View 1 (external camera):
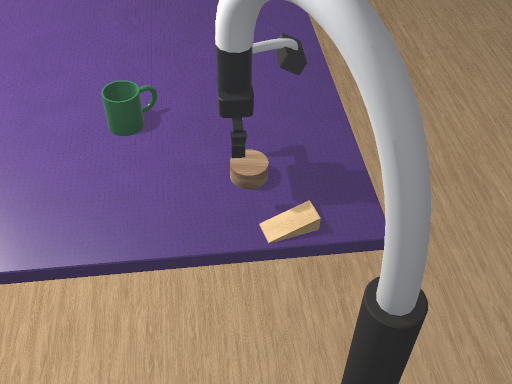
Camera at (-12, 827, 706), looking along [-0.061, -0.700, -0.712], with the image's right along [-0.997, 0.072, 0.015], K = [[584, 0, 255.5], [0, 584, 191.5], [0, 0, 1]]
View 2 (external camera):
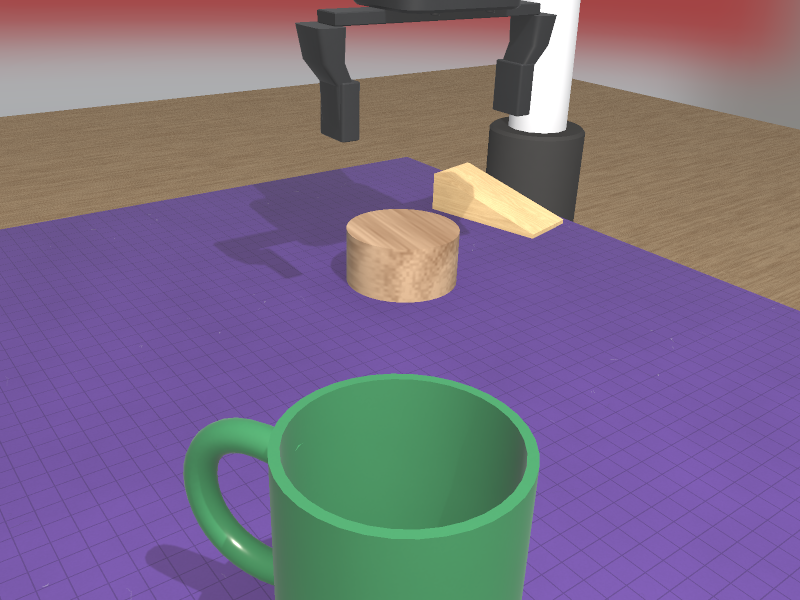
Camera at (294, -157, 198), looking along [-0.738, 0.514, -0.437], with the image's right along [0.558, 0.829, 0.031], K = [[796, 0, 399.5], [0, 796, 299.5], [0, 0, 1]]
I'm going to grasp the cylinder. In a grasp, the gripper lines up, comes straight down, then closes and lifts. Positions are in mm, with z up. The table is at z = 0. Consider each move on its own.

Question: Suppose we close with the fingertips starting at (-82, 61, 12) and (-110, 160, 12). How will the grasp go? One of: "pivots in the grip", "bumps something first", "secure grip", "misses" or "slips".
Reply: bumps something first

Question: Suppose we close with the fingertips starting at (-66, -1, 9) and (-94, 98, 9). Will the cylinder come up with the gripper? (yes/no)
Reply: no

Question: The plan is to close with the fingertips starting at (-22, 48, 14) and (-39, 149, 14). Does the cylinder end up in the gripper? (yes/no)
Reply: no

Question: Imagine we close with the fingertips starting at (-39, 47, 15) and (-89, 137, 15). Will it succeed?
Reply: Yes.

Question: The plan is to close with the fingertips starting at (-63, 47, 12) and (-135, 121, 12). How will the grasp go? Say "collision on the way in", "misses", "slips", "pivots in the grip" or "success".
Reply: slips
